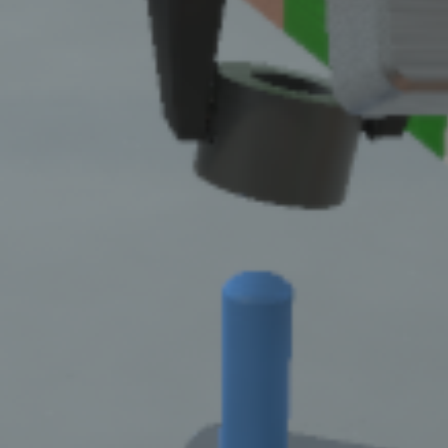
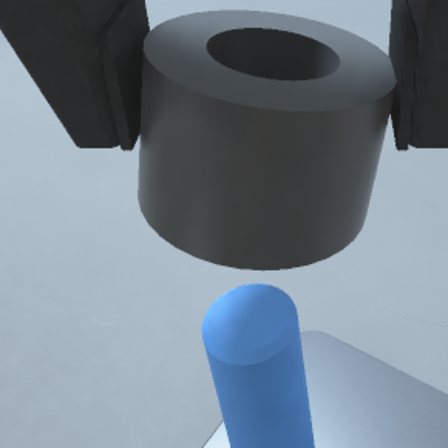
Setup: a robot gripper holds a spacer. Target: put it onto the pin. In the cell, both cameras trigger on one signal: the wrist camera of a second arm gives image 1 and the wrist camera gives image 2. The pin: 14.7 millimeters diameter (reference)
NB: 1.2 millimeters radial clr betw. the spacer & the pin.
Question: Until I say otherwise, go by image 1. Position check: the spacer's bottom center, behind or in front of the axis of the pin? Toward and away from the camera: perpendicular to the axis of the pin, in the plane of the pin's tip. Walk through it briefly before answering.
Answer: Image 1: bottom at [268, 184], pin at [258, 283]
Image 2: bottom at [255, 191], pin at [248, 316]
Let g be the gap along the axis, d the offset away from image 1's camera, and s the offset to the right in image 1
s ≈ 1.6 mm
In image 1 it looks 20.5 mm out along the axis: 0.89 g + 0.45 d = 20.5
In image 2 it looks 4.2 mm across the axis (right is positive): 0.53 d + 0.85 s = 4.2
Solving: g = 20.3 mm, d = 5.4 mm
Answer: behind
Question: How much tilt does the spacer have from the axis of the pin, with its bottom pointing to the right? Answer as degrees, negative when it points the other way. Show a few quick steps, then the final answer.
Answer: Bottom at [268, 184]
20 mm back along its center line: [289, 90]
If it were straight, that would be at [271, 92]
The difference has a component of 18.5 px to the right
At about 4.96 px/mm, that's 18.5 / 4.96 = 3.7 mm
Its back end leans asin(3.7 / 20) = 11° that way, so its bottom points to the left
Answer: -11
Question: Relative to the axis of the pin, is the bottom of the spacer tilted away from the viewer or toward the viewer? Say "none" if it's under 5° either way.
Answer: toward
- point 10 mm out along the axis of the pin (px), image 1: [259, 240]
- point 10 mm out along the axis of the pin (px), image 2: [240, 269]
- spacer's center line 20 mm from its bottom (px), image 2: [272, 63]
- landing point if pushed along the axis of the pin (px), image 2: [271, 291]
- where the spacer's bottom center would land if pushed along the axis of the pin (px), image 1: [266, 272]
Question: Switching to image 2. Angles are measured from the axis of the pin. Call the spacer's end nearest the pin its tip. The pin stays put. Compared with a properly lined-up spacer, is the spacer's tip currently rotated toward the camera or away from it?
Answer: The tip is rotated 2° toward the camera.
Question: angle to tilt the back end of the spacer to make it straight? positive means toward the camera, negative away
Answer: +2°
